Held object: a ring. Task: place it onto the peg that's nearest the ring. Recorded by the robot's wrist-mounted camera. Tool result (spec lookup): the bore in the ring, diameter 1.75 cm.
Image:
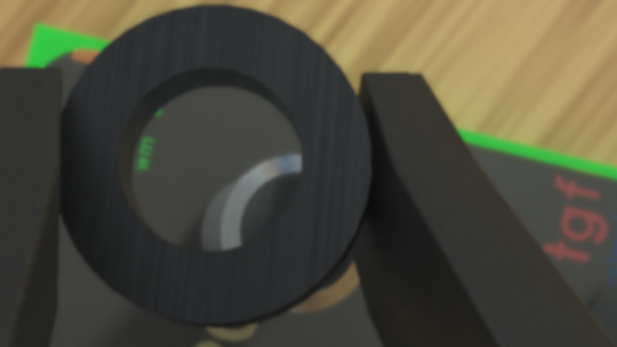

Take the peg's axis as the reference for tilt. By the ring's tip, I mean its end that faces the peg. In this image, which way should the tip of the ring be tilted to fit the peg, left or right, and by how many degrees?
Left, 9 degrees
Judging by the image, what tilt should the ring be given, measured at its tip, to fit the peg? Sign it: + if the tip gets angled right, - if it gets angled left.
-9°
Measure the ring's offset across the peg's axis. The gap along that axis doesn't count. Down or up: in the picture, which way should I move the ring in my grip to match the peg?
down
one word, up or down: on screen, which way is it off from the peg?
up
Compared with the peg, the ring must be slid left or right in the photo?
Right
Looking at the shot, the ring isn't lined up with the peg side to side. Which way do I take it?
Right
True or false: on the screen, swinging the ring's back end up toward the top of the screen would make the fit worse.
True
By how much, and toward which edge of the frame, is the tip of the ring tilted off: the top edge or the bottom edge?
7° toward the bottom edge
